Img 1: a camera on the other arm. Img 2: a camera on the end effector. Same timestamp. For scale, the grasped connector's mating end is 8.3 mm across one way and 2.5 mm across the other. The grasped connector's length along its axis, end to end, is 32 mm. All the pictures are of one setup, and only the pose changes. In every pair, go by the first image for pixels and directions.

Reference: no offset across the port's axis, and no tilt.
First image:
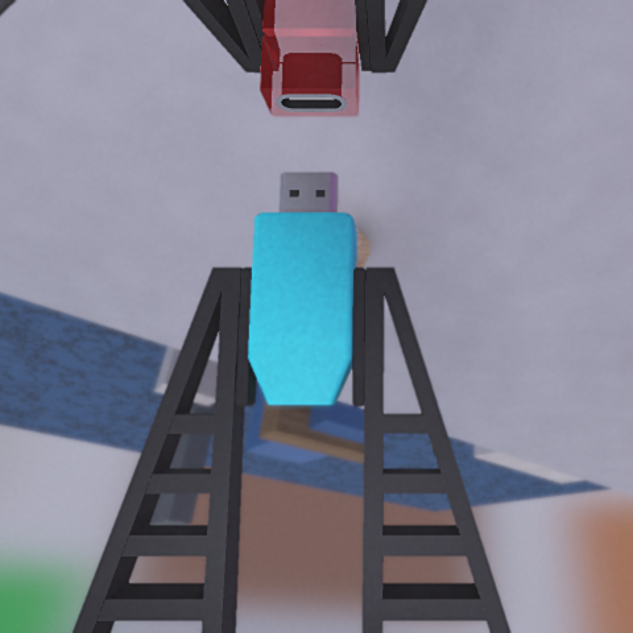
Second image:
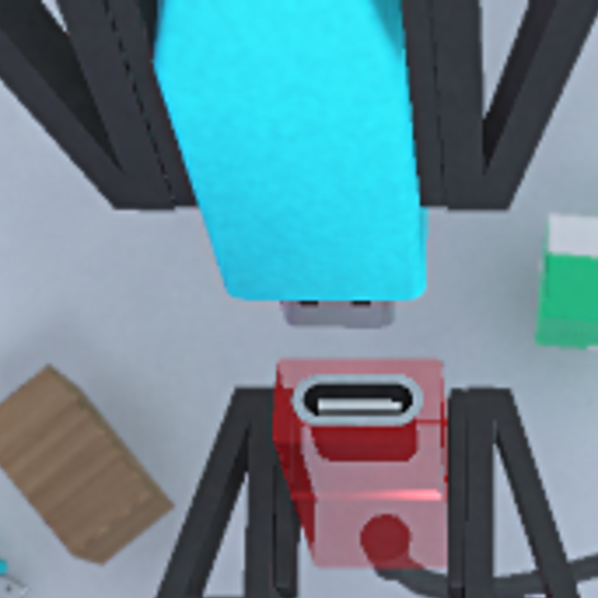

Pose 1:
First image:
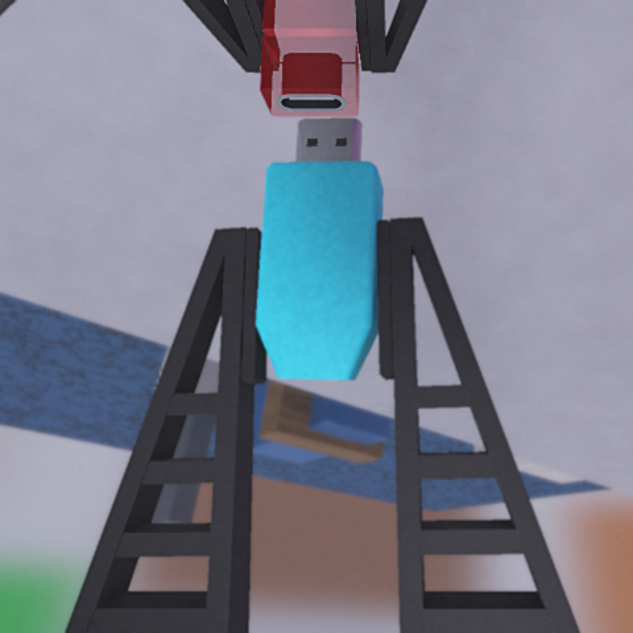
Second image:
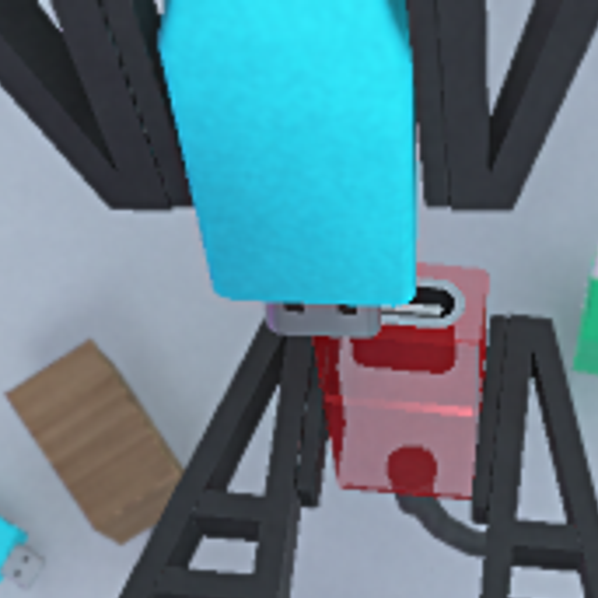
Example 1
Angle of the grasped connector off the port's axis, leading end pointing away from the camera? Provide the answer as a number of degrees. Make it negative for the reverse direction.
0
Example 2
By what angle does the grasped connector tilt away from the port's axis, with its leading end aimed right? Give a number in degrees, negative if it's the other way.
+1
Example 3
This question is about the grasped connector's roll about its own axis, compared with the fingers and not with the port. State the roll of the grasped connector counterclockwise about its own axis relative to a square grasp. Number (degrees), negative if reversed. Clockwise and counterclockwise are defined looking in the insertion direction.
0
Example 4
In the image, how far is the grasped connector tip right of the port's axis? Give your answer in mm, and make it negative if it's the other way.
+2.6
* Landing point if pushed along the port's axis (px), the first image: (331, 65)
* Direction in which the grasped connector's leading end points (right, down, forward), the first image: [0.03, -0.99, 0.15]

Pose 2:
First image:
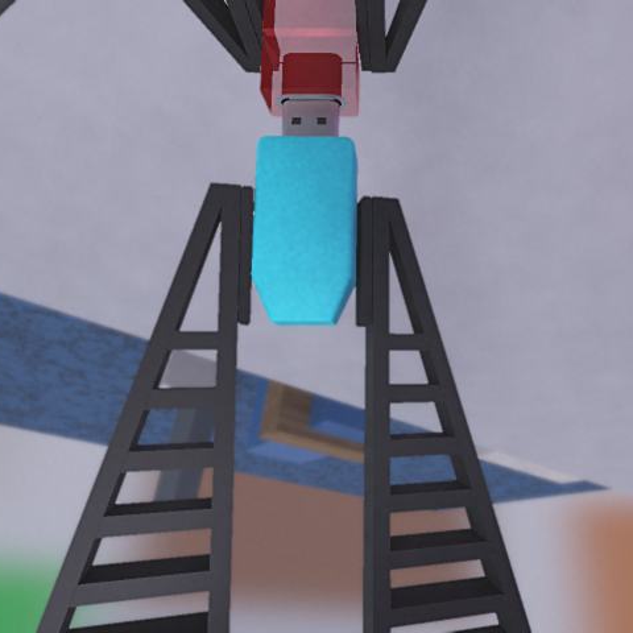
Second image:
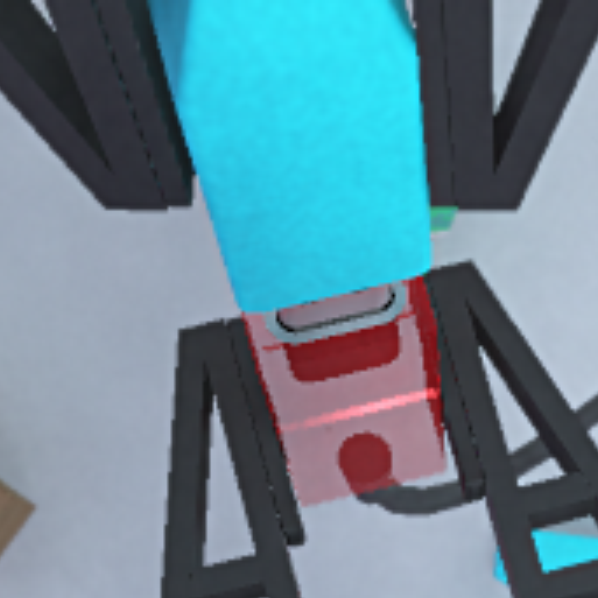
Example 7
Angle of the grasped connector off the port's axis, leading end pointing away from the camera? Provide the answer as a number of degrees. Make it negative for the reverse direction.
0
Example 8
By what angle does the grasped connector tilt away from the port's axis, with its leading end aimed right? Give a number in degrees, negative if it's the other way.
0
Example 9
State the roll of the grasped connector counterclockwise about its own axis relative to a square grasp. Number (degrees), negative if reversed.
+16
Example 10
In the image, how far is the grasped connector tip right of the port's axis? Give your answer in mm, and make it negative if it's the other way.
0.0
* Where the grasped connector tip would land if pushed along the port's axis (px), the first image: (311, 103)
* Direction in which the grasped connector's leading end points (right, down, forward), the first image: [0.01, -0.99, 0.15]
